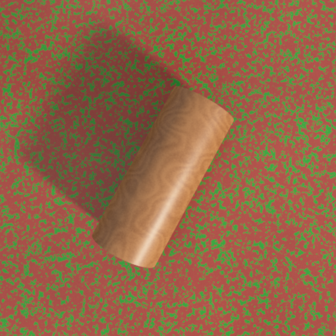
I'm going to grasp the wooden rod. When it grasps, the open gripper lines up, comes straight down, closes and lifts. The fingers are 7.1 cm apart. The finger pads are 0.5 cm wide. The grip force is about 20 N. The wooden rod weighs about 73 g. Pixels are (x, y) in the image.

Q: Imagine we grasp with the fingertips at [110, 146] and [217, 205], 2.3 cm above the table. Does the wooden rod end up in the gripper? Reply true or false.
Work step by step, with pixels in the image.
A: Way in: clear.
The fingers overlap it by 1.7 cm from their tips.
Width at the pads: 3.9 cm
Once gripped, the pads press on it about 5° from head-on.
Weight: about 73 g
Center of mass: [164, 175], 0.0 cm horizontally from the middle of where it's gripped
The pads can hold that.
Answer: true
